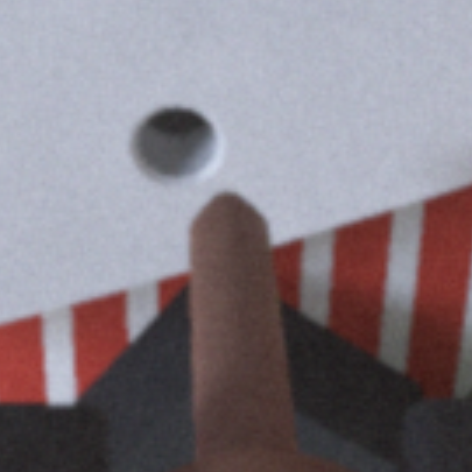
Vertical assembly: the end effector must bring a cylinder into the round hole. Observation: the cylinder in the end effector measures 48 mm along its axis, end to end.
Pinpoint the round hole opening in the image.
(177, 146)

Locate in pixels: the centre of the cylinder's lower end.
(227, 208)

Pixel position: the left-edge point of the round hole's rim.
(137, 148)

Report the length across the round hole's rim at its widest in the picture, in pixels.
81 px

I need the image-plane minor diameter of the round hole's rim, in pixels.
70 px

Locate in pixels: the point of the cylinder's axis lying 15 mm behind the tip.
(237, 333)

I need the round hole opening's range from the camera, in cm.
11.1 cm

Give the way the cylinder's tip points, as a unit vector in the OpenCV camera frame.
[0.00, -0.40, 0.92]

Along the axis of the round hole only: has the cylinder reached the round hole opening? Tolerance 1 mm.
no

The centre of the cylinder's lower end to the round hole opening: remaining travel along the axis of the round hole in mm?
13.8 mm

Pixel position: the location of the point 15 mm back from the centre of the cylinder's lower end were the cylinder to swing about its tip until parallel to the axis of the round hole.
(236, 335)

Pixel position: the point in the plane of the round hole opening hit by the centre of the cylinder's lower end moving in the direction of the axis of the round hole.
(219, 118)

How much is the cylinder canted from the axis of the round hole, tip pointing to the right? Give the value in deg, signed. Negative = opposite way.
0

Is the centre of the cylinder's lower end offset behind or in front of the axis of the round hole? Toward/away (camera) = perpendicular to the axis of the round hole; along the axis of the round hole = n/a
in front

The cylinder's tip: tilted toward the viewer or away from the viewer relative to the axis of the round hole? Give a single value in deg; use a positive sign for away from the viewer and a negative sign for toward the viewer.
0

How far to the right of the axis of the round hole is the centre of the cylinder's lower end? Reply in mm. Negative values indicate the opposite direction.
3.5

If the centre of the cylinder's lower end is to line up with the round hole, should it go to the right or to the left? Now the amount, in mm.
left, 3.5 mm
